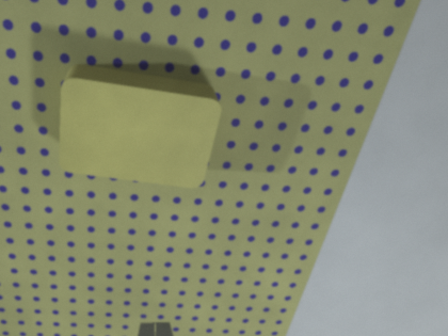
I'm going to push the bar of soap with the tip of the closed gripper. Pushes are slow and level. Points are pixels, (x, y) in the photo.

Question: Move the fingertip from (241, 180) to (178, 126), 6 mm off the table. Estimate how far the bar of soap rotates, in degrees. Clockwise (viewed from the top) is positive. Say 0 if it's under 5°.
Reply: -10
